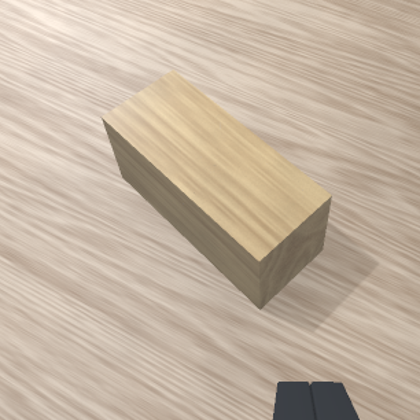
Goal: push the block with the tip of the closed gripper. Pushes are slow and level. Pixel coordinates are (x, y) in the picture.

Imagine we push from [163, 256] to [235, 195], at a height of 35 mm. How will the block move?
It slides, and turns counterclockwise by about 25° (seen from above).
